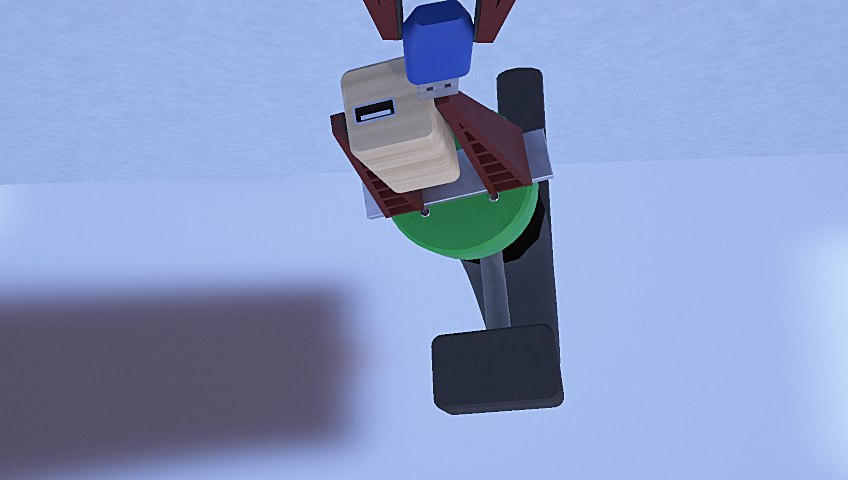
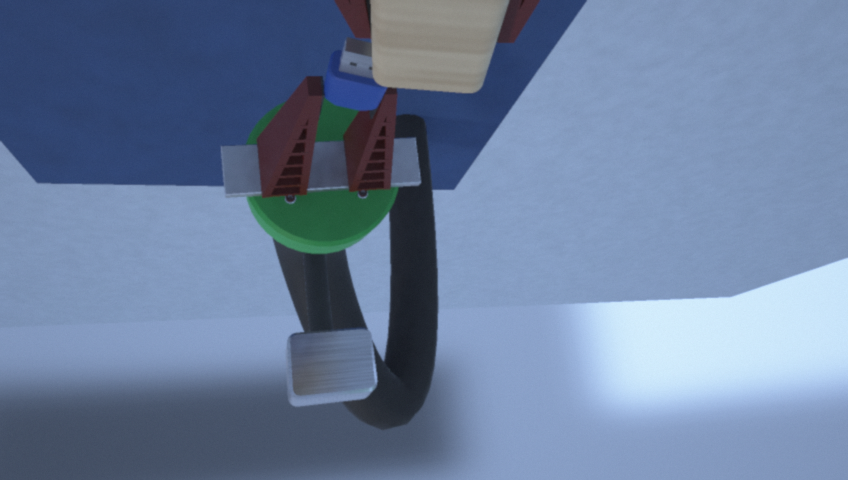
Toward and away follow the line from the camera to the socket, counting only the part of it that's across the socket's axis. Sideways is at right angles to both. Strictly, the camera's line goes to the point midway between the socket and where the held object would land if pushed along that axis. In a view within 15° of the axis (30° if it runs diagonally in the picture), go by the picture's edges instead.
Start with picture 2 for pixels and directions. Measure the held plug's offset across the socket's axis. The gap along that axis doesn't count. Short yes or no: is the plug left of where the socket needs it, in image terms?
Yes
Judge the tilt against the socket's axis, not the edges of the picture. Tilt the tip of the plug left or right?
Left
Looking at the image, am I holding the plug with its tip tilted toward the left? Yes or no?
No
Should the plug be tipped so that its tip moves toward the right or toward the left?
Its tip should move toward the left.
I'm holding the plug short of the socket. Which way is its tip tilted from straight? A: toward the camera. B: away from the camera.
A
